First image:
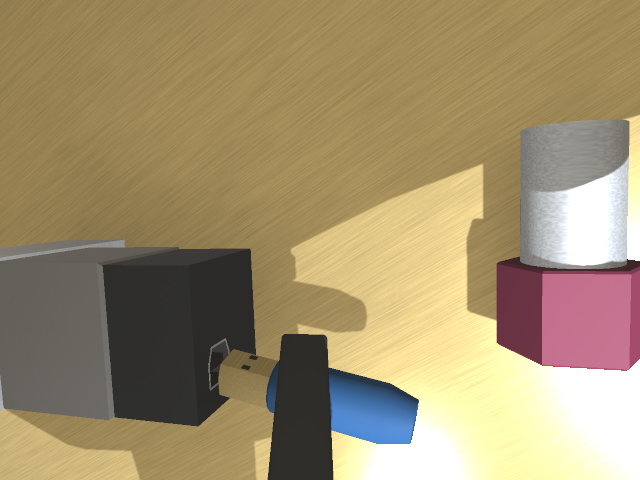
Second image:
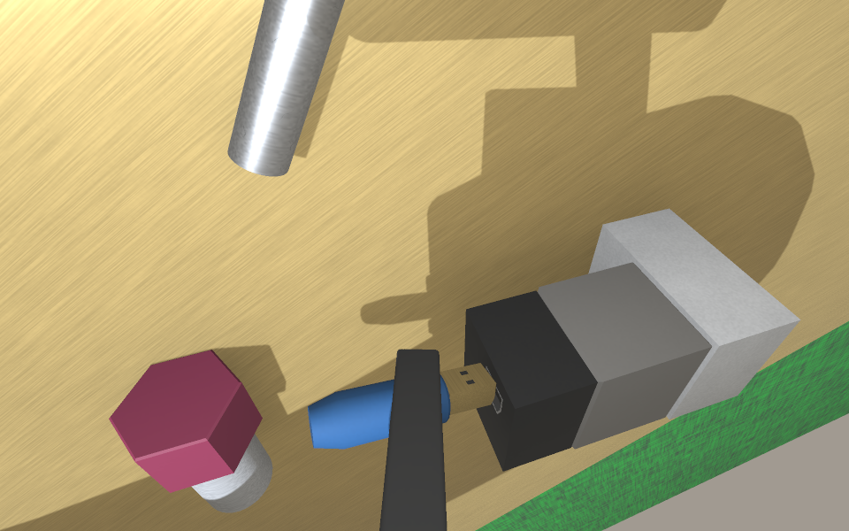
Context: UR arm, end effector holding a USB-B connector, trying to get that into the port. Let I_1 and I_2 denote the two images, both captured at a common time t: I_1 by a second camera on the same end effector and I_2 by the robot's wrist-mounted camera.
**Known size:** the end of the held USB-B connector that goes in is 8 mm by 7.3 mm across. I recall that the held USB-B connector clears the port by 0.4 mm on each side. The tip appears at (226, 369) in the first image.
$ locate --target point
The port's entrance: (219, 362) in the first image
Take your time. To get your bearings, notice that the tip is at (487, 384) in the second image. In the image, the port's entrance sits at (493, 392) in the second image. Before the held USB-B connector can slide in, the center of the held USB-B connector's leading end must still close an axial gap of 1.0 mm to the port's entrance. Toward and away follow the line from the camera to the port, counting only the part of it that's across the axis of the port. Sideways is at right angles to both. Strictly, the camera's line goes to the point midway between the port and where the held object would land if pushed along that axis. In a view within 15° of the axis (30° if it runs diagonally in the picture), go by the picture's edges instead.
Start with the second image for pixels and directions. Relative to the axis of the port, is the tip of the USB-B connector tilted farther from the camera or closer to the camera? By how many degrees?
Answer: 9.9° farther
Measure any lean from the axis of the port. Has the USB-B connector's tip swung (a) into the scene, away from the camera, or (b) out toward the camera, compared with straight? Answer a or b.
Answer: a
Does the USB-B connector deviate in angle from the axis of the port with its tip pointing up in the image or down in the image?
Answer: Down
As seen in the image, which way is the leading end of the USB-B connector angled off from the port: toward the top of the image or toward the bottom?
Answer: bottom
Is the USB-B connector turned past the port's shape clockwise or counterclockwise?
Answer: counterclockwise
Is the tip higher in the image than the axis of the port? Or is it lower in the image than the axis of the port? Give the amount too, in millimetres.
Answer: 2.0 mm higher
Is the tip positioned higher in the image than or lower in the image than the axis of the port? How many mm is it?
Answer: 2.0 mm higher
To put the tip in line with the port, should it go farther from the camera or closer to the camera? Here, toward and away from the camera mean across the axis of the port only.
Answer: Farther
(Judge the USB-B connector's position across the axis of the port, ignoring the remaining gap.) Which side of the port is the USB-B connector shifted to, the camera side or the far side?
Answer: The camera side, 1.2 mm.
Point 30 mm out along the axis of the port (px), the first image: (354, 371)
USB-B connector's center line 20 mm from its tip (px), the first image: (311, 393)
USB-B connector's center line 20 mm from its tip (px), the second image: (408, 403)
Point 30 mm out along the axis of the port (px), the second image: (371, 430)
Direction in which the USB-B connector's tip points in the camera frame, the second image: [0.93, -0.12, 0.34]
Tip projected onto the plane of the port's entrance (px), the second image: (491, 383)
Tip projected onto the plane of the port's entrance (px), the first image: (222, 369)
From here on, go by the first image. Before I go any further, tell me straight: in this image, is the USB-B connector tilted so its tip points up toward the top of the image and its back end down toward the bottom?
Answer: Yes
